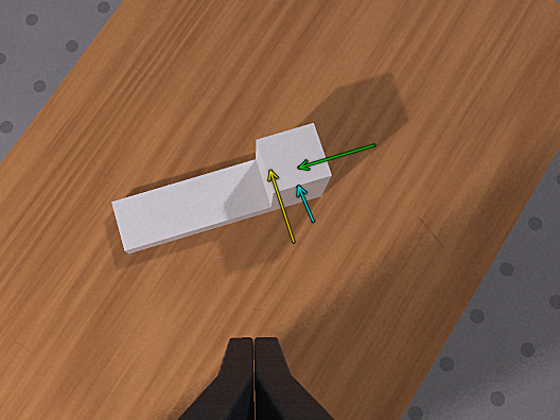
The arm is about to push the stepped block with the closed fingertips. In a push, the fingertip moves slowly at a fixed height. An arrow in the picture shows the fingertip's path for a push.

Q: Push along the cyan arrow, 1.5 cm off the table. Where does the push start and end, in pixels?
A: From (313, 221) to (298, 186)

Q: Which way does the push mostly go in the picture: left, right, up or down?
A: up

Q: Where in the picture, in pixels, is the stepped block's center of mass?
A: (248, 185)

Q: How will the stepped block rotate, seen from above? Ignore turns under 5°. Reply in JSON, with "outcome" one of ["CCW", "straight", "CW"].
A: {"outcome": "CCW"}
